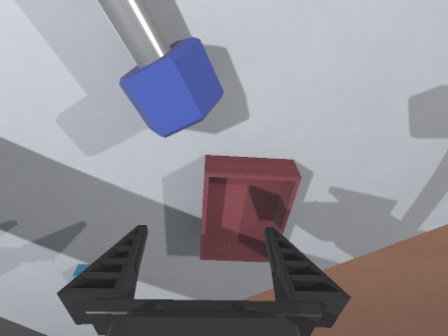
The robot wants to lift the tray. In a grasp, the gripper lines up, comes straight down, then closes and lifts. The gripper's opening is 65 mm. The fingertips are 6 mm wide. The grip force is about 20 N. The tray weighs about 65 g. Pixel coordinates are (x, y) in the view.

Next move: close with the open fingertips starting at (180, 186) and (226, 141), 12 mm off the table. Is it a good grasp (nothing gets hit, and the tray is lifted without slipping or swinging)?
No
